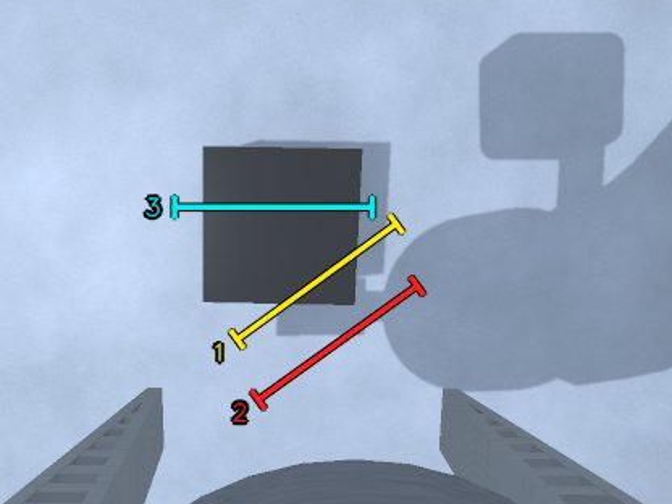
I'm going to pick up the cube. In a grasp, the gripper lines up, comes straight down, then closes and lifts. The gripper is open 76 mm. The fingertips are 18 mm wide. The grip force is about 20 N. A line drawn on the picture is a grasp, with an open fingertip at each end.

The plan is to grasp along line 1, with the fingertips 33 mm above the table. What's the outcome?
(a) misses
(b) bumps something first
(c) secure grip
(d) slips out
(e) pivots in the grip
d
